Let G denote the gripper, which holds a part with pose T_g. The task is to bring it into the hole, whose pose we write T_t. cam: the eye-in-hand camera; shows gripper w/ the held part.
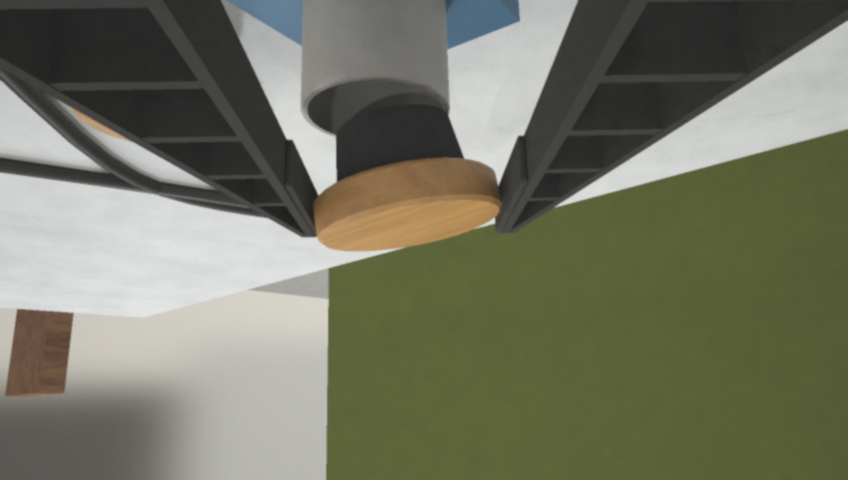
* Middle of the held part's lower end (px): (393, 129)
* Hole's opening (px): (375, 113)
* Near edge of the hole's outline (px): (374, 80)
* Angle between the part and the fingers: 92°
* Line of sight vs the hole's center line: 64°
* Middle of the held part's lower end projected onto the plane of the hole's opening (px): (392, 120)

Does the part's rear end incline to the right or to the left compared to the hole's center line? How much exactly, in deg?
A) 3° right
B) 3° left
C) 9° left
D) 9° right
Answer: D

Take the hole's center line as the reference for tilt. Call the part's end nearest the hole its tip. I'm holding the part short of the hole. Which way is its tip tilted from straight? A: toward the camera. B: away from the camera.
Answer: A

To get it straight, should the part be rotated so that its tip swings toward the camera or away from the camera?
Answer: Away from the camera

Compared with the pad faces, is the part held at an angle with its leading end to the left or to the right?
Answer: Left

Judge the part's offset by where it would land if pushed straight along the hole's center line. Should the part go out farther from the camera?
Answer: No

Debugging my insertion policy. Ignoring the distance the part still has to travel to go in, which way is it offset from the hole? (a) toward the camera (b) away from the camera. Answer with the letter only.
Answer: b
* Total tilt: 10°
